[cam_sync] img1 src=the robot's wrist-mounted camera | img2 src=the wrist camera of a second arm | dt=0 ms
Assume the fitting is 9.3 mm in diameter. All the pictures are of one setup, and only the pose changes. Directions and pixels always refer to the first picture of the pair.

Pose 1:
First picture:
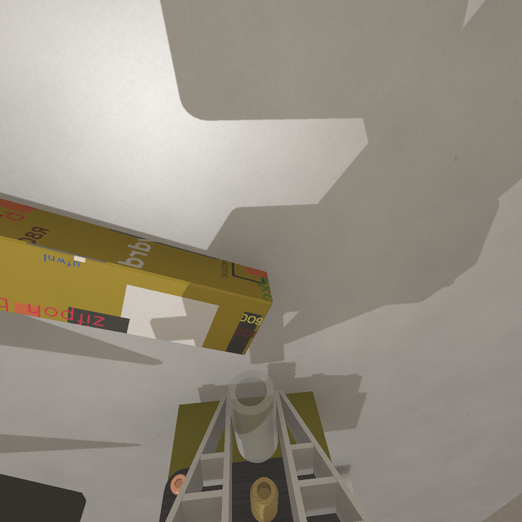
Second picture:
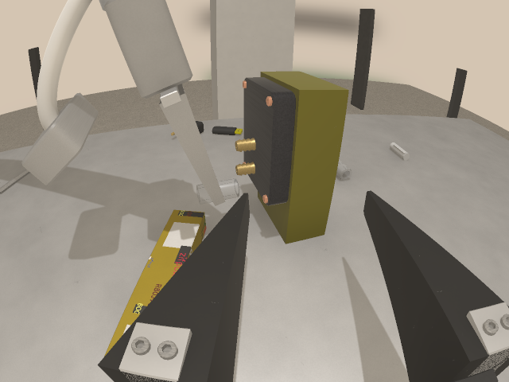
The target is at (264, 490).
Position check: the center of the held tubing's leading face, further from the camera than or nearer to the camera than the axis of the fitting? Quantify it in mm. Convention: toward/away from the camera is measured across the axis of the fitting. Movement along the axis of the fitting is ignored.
15.0 mm further

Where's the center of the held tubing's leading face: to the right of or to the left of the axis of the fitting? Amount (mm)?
1.6 mm left

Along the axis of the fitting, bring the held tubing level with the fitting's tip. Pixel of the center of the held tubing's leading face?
(257, 440)

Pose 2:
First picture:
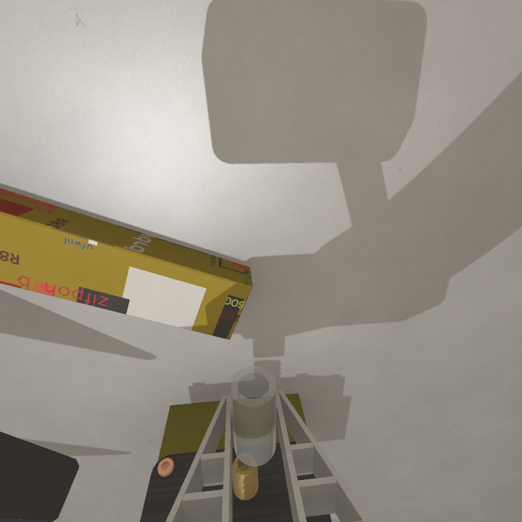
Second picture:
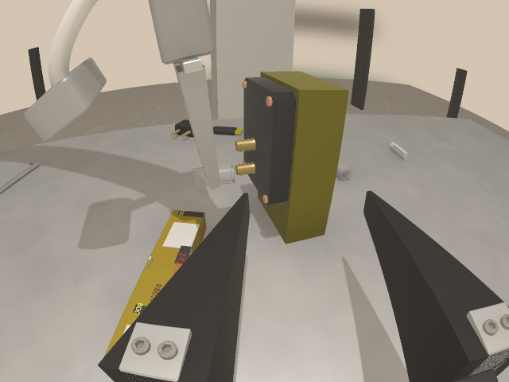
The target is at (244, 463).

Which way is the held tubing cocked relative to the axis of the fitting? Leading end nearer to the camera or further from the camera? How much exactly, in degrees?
2 deg further

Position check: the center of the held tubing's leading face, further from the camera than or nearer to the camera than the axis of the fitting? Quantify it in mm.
4.9 mm further

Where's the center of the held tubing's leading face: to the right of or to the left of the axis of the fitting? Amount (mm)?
4.2 mm right

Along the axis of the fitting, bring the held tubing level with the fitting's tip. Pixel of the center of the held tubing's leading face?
(255, 447)

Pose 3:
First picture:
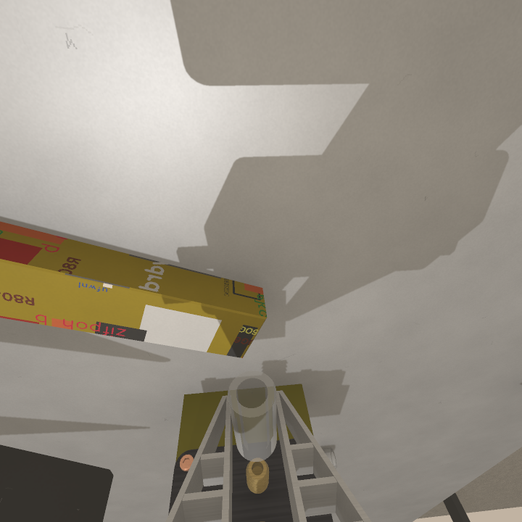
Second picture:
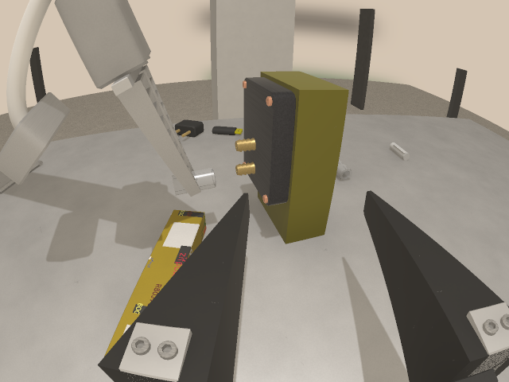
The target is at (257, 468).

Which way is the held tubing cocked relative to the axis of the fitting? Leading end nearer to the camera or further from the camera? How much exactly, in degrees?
2 deg nearer

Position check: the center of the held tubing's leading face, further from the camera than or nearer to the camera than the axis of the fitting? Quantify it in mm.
3.6 mm further

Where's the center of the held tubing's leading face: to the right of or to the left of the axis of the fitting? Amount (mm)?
0.2 mm left

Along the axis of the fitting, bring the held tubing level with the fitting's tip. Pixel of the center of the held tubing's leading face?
(256, 457)

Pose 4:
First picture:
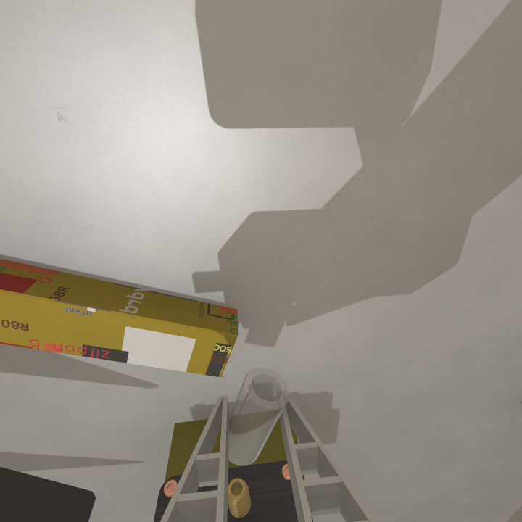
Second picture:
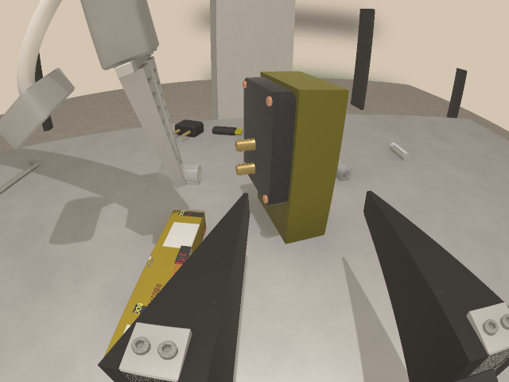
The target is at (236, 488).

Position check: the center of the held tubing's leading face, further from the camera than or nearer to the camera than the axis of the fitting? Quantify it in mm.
0.9 mm further

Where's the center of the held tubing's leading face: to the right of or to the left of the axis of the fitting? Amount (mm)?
4.7 mm right

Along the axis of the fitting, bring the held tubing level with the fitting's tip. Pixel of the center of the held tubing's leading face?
(247, 482)

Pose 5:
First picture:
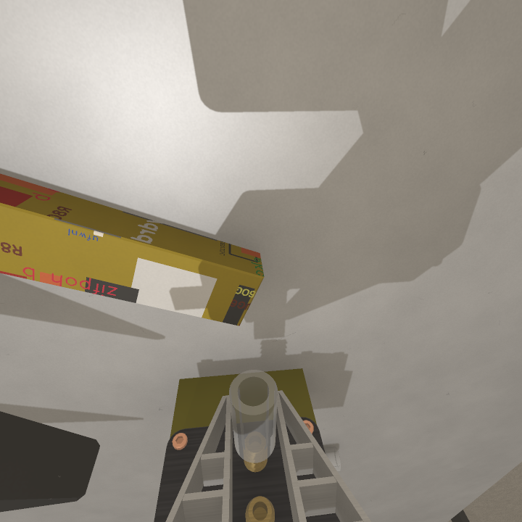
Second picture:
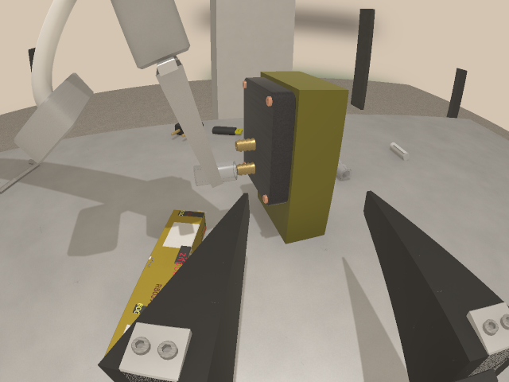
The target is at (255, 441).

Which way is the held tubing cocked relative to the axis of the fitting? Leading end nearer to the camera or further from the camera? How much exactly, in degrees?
0 deg

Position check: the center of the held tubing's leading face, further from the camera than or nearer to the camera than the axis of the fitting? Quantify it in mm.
0.0 mm

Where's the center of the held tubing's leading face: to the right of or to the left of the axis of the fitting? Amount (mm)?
0.0 mm

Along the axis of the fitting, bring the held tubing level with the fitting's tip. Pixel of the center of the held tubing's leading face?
(255, 441)
